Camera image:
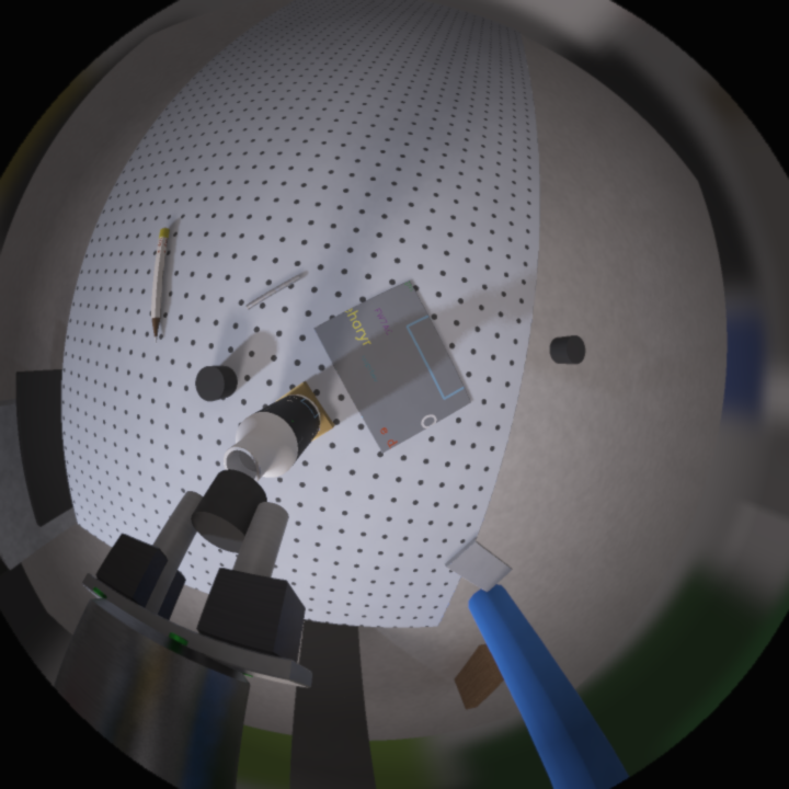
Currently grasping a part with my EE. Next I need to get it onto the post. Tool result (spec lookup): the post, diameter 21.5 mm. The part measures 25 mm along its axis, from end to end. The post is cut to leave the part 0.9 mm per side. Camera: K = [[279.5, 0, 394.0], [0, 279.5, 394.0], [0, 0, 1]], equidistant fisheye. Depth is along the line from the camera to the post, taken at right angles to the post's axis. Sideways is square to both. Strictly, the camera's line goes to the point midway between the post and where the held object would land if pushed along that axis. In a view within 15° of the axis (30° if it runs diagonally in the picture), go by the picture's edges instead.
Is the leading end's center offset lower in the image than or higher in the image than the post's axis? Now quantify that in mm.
Lower, 8.0 mm
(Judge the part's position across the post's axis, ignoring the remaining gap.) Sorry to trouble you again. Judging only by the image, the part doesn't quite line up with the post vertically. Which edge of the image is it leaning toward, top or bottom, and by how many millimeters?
Bottom, 8.0 mm
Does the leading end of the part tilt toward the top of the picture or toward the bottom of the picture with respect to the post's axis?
Up
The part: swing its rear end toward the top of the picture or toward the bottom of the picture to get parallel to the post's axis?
Up
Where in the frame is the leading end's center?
(241, 491)
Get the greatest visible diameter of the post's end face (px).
42 px
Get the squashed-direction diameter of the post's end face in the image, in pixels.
31 px
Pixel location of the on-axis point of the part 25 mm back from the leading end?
(219, 533)
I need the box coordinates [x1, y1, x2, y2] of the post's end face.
[223, 447, 259, 485]
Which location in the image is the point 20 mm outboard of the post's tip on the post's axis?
(220, 485)
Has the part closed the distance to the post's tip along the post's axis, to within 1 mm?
No
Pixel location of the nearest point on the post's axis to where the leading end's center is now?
(228, 477)
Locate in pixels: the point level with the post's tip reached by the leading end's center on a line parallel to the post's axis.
(252, 479)
